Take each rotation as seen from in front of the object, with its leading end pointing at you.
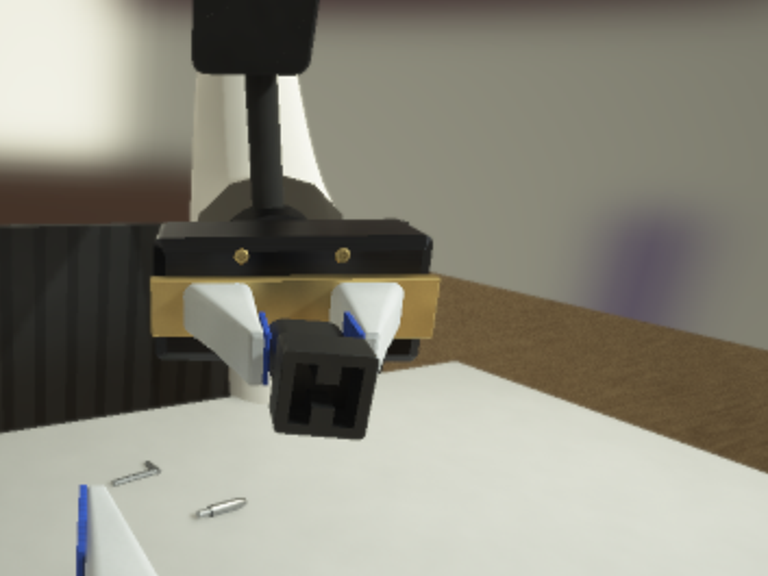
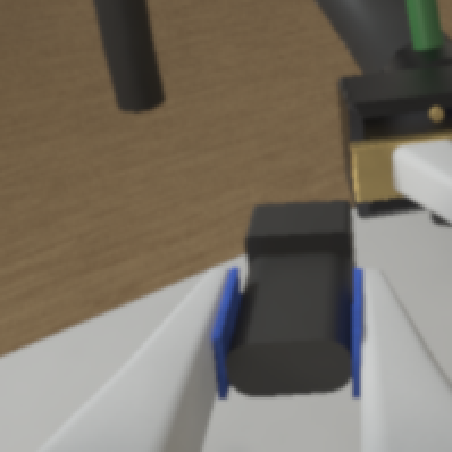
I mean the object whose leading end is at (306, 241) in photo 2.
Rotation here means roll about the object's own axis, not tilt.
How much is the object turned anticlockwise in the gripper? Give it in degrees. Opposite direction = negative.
-4
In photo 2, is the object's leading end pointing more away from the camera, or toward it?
away
